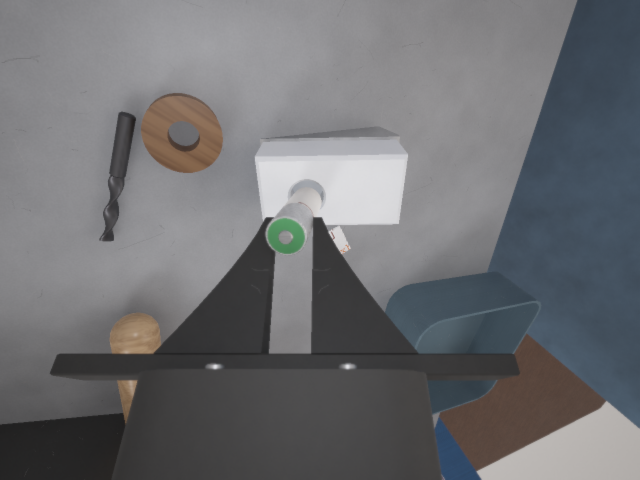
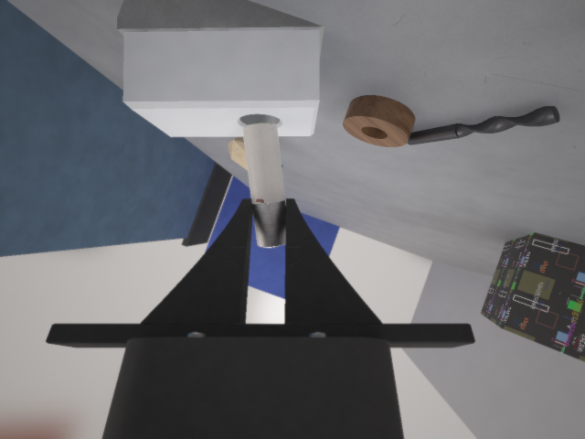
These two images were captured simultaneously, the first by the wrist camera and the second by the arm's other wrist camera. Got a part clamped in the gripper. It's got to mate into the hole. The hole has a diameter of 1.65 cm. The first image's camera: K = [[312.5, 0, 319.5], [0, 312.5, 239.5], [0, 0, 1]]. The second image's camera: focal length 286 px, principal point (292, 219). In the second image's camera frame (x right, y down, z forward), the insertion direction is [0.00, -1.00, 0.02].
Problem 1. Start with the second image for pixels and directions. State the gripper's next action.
Swing the part's tail end 7° left and 11° to the near side, pivoting on its tip. Move the part 1.5 mm to the far side. Then guide it straight in.
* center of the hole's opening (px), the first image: (306, 197)
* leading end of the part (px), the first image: (306, 201)
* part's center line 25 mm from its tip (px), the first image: (298, 215)
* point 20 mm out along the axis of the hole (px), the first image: (305, 216)
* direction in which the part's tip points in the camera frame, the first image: [0.10, -0.35, 0.93]
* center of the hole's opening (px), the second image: (260, 122)
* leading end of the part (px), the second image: (259, 125)
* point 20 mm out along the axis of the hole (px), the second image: (259, 170)
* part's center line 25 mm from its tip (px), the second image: (266, 186)
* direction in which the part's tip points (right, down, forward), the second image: [-0.10, -0.98, -0.18]
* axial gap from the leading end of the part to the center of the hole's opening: 1.6 mm
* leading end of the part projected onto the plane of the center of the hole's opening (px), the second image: (259, 121)
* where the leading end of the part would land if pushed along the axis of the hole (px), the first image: (306, 200)
